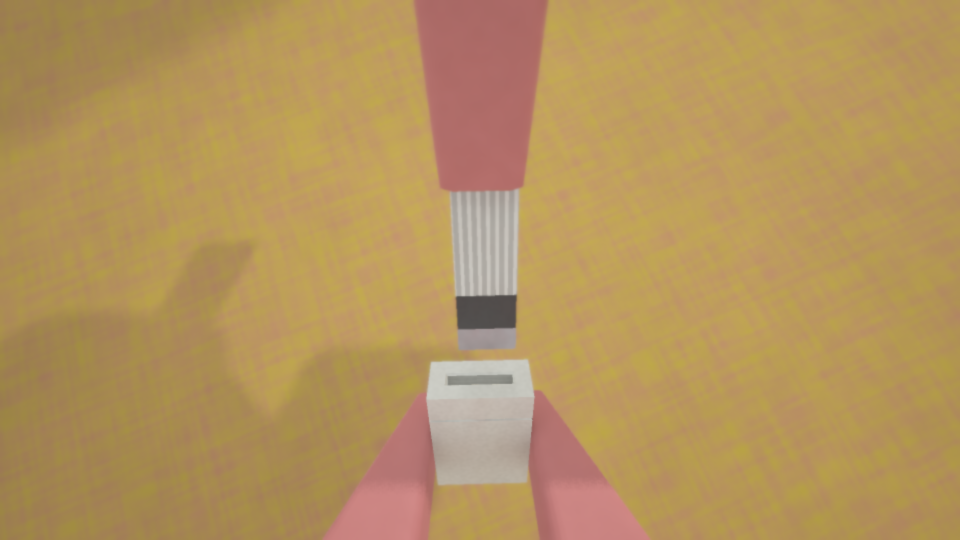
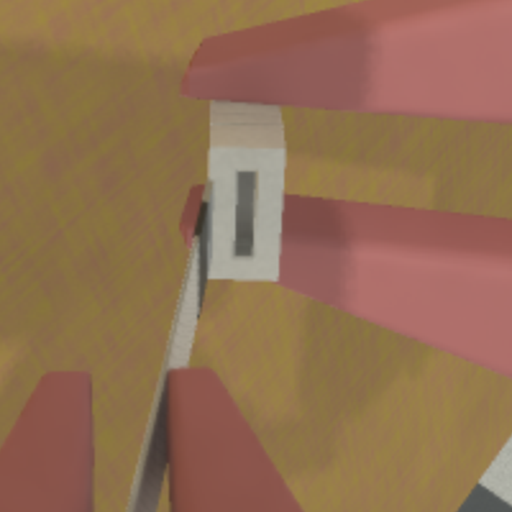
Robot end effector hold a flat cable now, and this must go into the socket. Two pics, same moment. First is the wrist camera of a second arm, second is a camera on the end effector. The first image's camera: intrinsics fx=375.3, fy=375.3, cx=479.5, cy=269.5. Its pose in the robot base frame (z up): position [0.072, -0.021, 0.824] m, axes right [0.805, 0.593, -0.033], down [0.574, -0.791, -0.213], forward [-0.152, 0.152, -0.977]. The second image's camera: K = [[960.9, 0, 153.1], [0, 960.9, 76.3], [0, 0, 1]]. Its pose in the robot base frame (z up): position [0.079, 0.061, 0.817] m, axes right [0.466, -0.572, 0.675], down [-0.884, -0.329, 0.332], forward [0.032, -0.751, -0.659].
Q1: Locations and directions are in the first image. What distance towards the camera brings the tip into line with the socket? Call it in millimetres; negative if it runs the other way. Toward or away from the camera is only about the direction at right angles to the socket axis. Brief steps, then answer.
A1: The first image: tip at (487, 348), socket at (479, 378)
The second image: tip at (209, 220), socket at (245, 216)
Let g be the gap along the axis, d the offset away from the first image's camera, and s the offset to the right in the first image
s ≈ 1.2 mm
In the first image it looks 4.8 mm out along the axis: 0.67 g + 0.74 d - 0.01 s = 4.8
In the second image it looks -3.7 mm across the axis (right is positive): -1.0 d + 0.09 s = -3.7
Solving: g = 3.0 mm, d = 3.8 mm
=> 3.8
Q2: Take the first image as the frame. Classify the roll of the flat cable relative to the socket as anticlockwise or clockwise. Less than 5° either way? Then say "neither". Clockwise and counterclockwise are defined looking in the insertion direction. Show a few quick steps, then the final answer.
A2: Across its tip, its midline runs from (458, 348) to (515, 347)
Matched to the socket, that would run from (458, 348) to (515, 347)
So it's rolled about 0°
=> neither
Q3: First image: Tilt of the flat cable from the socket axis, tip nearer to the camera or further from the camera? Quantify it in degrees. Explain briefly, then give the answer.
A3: Tip at (487, 348)
20 mm back along its center line: (485, 233)
If it were straight, that would be at (486, 239)
The difference has a component of 7.5 px further from the camera
At about 3.23 px/mm, that's 7.5 / 3.23 = 2.3 mm
Its rear end leans asin(2.3 / 20) = 7° that way, so its tip points nearer to the camera
=> Nearer, 7°
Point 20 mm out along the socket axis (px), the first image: (477, 272)
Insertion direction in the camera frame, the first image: [0.02, 0.85, 0.53]
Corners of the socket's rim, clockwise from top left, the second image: (237, 172), (256, 172), (252, 258), (234, 257)
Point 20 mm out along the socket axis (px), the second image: (251, 341)
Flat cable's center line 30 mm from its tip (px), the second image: (159, 438)
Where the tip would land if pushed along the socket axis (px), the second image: (209, 204)
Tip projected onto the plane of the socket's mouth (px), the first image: (487, 361)
